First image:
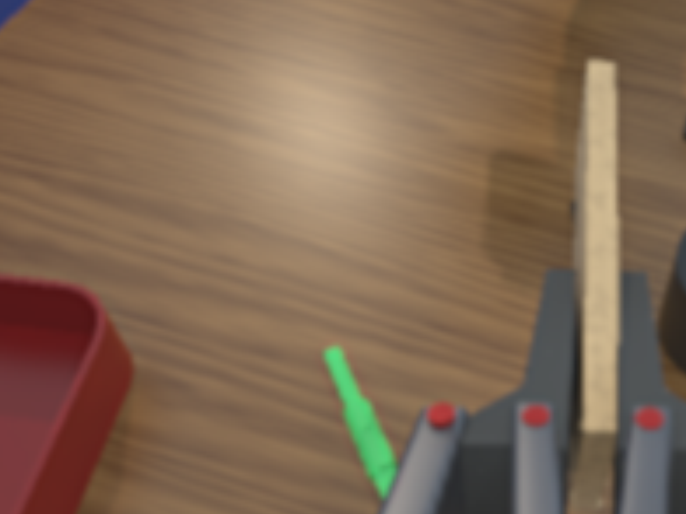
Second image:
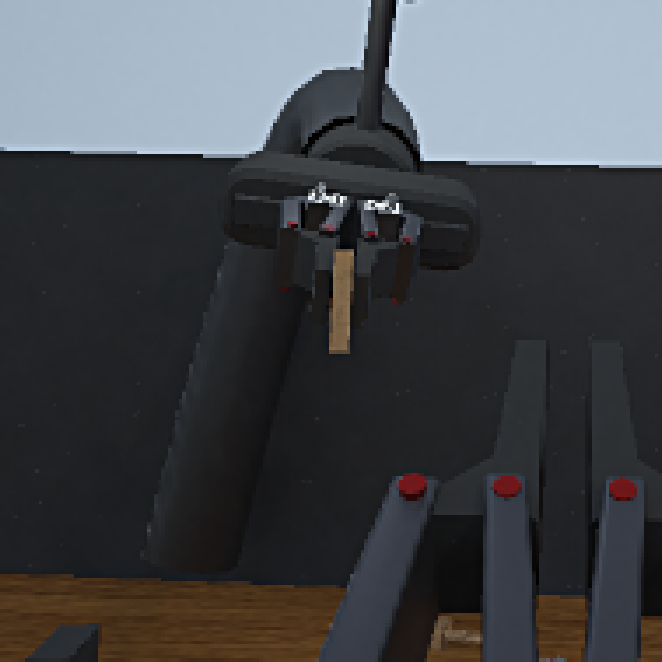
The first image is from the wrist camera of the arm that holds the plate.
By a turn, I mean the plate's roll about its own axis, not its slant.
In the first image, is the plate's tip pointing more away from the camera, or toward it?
Away

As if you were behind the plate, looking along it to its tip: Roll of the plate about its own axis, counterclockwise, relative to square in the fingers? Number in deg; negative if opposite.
-5
